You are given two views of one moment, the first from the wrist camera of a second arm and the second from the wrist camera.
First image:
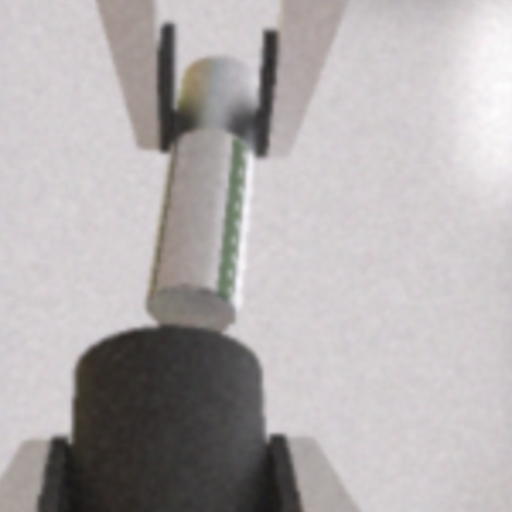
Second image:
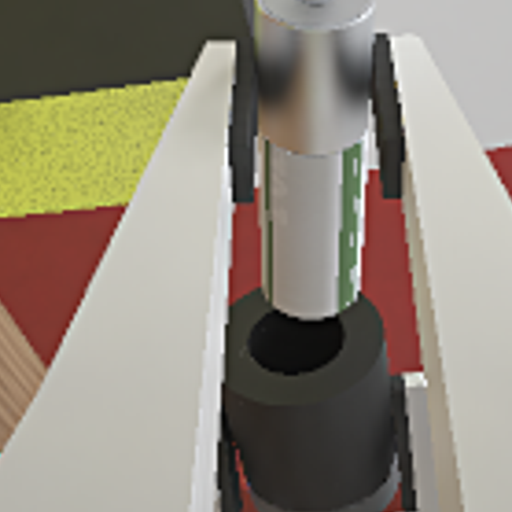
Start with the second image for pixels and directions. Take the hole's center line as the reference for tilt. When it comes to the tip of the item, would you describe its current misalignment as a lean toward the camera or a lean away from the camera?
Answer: Away

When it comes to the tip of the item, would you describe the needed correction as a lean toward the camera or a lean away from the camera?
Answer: Toward

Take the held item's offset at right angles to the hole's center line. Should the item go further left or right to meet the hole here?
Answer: left

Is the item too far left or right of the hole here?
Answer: right

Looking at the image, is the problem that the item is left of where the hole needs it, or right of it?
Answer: It's right of it.

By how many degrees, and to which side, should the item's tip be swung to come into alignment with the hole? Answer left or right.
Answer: 7 degrees, right

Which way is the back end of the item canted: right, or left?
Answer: It's canted right.
